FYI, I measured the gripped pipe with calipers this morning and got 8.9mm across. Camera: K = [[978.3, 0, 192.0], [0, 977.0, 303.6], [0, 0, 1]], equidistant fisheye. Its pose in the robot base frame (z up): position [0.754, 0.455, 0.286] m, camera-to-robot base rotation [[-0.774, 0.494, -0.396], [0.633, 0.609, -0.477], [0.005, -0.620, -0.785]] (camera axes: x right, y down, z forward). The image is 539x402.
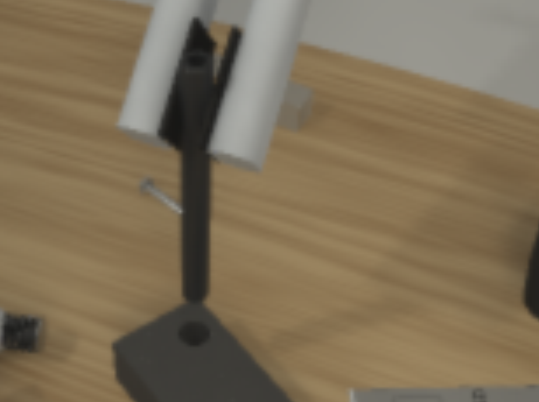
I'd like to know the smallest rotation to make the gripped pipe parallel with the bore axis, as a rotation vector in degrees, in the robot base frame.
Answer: [0, 0, 0]
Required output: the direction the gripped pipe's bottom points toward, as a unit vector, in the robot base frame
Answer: [0.00, 0.00, -1.00]
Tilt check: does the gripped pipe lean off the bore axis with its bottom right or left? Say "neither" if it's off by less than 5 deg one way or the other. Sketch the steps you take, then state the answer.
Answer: Bottom at [195, 292]
50 mm back along its center line: [195, 180]
If it were straight, that would be at [196, 180]
The difference has a component of 0.6 px left
At about 3.56 px/mm, that's 0.6 / 3.56 = 0.2 mm
Its top leans asin(0.2 / 50) = 0° that way
Final answer: neither
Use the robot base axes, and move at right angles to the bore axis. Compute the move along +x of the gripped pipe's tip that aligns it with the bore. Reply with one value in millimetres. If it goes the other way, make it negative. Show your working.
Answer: Move right ≈ -0.2 mm, along [-0.77, 0.64, 0.00]
Move to the far side ≈ -0.7 mm, along [-0.64, -0.77, 0.00]
x: -0.2 × -0.77 + -0.7 × -0.64 = 0.6 mm
Final answer: 0.6
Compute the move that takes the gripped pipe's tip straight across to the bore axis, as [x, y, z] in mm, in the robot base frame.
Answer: [0.6, 0.4, 0.0]
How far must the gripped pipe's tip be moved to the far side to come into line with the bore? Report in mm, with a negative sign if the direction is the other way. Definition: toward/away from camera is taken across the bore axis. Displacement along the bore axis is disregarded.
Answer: -0.7
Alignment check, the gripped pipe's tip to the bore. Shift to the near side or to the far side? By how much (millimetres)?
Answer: 0.7 mm to the near side
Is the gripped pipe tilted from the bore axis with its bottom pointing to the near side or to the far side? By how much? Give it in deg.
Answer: 0 deg
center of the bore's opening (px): [194, 333]
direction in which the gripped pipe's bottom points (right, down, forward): [0.00, 0.62, 0.78]
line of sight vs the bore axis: 37 deg
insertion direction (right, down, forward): [-0.01, 0.62, 0.78]
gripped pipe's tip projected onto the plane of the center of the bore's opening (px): [194, 331]
